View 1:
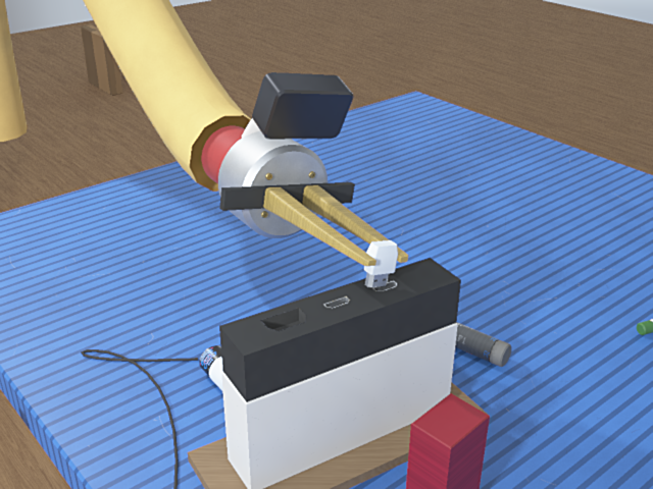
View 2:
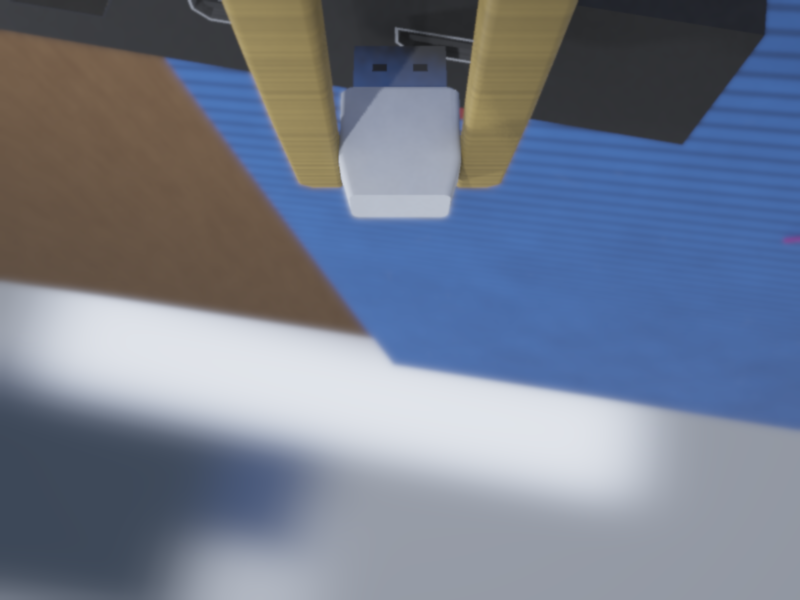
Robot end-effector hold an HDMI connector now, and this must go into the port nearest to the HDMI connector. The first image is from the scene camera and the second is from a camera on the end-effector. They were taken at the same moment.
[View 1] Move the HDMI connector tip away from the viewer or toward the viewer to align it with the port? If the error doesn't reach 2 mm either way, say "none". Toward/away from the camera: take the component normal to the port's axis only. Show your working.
View 1: leading end at [376, 285], port at [385, 286]
View 2: leading end at [399, 54], port at [443, 46]
Let g be the gap along the axis, d the offset away from view 1's camera, and s the offset to the right in view 1
s ≈ -5.4 mm
In view 1 it looks 0.5 mm out along the axis: 0.84 g + 0.54 d = 0.5
In view 2 it looks 2.4 mm out along the axis: 0.82 g - 0.49 d + 0.3 s = 2.4
Solving: g = 2.8 mm, d = -3.5 mm
Answer: Away
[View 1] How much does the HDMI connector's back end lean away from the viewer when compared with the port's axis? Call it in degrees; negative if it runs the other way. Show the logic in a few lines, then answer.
If it were straight, the HDMI connector would be seen about 57° from end-on
It's seen about 67° from end-on
Its back end leans 67 - 57 = 10° away from the viewer, so its leading end points toward the viewer
Answer: 10
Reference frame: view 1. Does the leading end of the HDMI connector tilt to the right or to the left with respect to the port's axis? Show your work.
Leading end at [376, 285]
20 mm back along its center line: [382, 254]
If it were straight, that would be at [378, 256]
The difference has a component of 4.1 px to the right
At about 1.74 px/mm, that's 4.1 / 1.74 = 2.4 mm
Its back end leans asin(2.4 / 20) = 7° that way, so its leading end points to the left
Answer: Left
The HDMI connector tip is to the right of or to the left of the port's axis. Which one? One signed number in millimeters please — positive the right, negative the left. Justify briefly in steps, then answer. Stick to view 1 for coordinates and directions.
Leading end at [376, 285], port at [385, 286]
Gap along the axis ≈ 2.9 mm
Pushed straight in, it lands at [376, 289]
Its miss has a component of 9.1 px to the left
Scale that way ≈ 1.7 px/mm
Offset = 9.1 / 1.7 = 5.4 mm
Answer: -5.4
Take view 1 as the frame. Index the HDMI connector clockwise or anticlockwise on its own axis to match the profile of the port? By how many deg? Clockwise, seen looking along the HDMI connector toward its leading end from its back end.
0°
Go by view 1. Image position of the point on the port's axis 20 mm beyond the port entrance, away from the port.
[387, 257]
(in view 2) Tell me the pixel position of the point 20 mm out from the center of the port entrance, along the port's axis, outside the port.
[419, 159]
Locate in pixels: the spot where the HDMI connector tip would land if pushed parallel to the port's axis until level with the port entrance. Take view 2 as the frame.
[403, 38]
